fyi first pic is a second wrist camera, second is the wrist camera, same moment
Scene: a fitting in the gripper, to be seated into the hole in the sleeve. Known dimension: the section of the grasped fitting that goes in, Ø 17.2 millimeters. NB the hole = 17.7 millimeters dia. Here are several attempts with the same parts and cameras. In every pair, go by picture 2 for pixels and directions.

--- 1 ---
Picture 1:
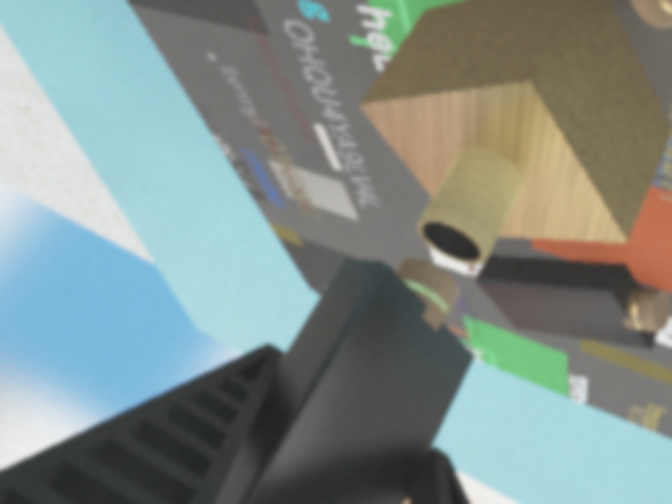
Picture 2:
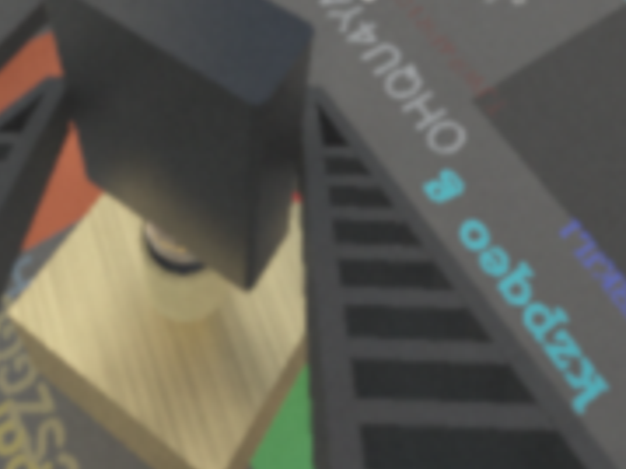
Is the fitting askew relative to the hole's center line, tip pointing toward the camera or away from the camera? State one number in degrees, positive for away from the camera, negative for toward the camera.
0
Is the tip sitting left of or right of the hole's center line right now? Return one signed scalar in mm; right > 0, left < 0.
1
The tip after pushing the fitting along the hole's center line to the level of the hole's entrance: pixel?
[188, 245]

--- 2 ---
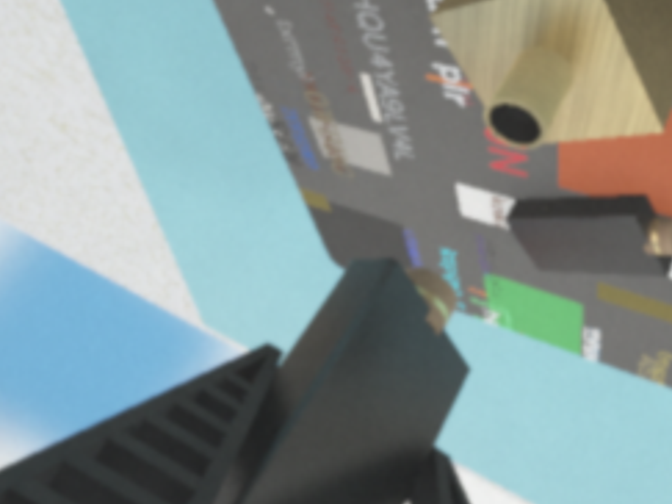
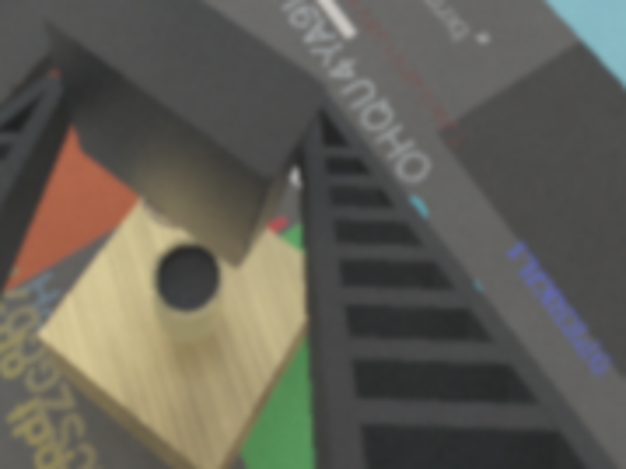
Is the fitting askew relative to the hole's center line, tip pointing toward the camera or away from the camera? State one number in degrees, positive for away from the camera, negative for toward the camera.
8
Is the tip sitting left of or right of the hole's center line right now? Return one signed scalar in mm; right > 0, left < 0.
-2
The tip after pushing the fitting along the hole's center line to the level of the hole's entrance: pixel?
[181, 276]

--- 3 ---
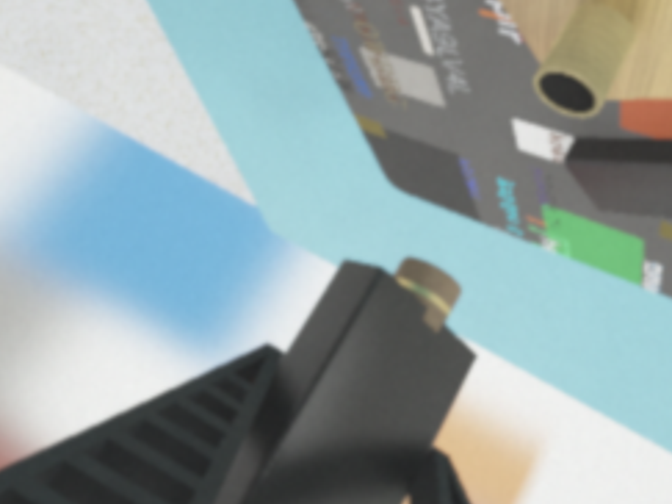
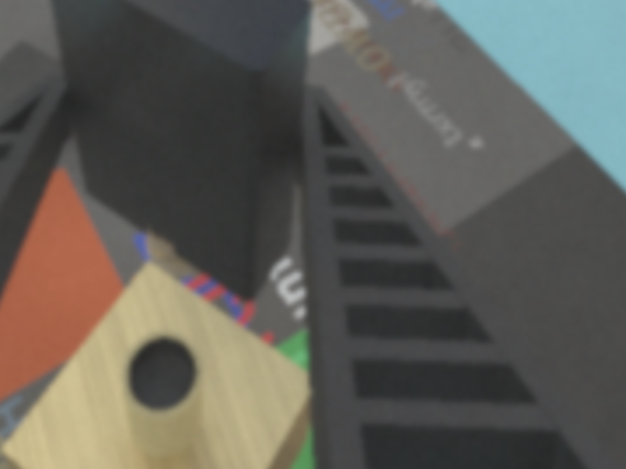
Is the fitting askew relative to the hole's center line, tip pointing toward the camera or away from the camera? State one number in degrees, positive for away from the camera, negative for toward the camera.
2
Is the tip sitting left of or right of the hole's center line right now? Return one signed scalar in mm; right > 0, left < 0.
7
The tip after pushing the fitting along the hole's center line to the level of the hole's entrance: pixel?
[190, 376]
